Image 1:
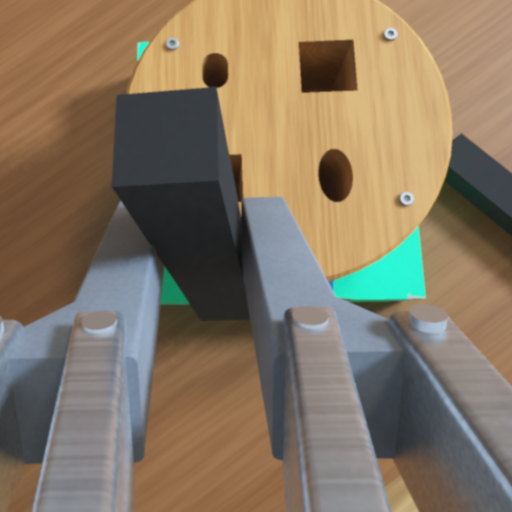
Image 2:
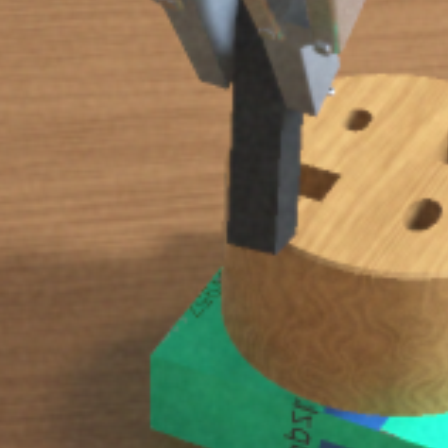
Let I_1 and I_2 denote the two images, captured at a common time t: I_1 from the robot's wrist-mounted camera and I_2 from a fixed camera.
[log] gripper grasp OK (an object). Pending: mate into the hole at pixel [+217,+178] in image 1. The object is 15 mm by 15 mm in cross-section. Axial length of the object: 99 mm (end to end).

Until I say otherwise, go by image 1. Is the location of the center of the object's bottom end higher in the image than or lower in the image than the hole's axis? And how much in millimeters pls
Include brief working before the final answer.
Tip at x=226, y=294, hole at x=217, y=178
Gap along the axis ≈ 3.0 mm
Pushed straight in, it lands at x=226, y=295
Its miss has a component of 116.4 px toward the bottom of the picture
Scale that way ≈ 3.27 px/mm
Offset = 116.4 / 3.27 = 35.6 mm
Answer: 35.6 mm lower
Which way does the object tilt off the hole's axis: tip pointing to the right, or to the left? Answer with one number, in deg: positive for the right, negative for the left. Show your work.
Tip at x=226, y=294
50 mm back along its center line: x=206, y=242
If it were straight, that would be at x=225, y=284
The difference has a component of 18.8 px to the left
At about 4.67 px/mm, that's 18.8 / 4.67 = 4.0 mm
Its tail end leans asin(4.0 / 50) = 5° that way, so its tip points to the right
Answer: +5
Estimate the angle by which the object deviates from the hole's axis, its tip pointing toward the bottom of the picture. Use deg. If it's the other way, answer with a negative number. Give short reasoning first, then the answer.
Tip at x=226, y=294
50 mm back along its center line: x=206, y=242
If it were straight, that would be at x=225, y=284
The difference has a component of 43.0 px toward the top of the picture
At about 4.69 px/mm, that's 43.0 / 4.69 = 9.2 mm
Its tail end leans asin(9.2 / 50) = 11° that way, so its tip points toward the bottom of the picture
Answer: +11
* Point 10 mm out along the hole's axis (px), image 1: x=217, y=170
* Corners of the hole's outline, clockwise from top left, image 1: x=192, y=155, x=241, y=154, x=243, y=202, x=193, y=203
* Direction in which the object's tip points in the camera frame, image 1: [0.15, 0.40, 0.91]
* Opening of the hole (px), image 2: x=307, y=181
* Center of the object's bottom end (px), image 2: x=261, y=239
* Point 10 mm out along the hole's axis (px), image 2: x=309, y=153
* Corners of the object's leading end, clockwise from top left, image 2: x=226, y=243, x=248, y=224, x=296, y=235, x=275, y=255
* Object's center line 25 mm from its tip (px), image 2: x=265, y=158
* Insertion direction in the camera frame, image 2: [0.01, 0.76, 0.65]
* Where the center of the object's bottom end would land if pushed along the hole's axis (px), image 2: x=261, y=247
